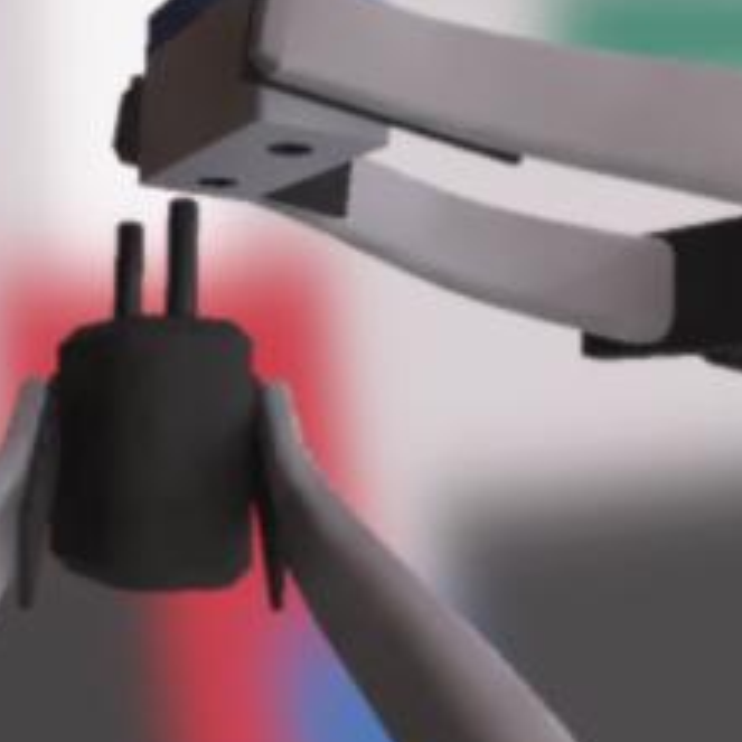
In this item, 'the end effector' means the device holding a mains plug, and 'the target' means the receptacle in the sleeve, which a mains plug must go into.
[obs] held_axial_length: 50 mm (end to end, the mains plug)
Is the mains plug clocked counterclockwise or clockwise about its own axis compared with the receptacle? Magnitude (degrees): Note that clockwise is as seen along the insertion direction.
Clockwise, 1 deg

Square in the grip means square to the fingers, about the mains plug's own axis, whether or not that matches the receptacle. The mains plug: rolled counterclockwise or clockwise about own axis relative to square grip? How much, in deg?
Clockwise, 24 deg

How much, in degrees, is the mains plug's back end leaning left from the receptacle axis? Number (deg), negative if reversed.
-2

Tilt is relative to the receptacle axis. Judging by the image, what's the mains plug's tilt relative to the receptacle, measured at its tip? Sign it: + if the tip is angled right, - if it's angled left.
-2°

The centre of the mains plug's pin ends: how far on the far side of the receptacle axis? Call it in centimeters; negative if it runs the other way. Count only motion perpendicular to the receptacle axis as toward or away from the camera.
2.7

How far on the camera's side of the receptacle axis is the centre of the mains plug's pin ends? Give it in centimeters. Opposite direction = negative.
-2.7

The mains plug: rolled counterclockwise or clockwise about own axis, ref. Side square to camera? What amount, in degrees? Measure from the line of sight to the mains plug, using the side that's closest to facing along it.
Clockwise, 23 deg
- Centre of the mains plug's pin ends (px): [155, 211]
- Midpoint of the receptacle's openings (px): [250, 167]
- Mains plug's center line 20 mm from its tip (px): [151, 351]
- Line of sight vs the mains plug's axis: 78 deg

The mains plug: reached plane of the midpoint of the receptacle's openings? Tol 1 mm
Yes
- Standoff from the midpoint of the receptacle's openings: 0.0 cm
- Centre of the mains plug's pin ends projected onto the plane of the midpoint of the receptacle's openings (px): [155, 209]
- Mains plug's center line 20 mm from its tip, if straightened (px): [147, 351]
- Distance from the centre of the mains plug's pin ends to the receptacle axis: 3.0 cm
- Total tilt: 2 deg
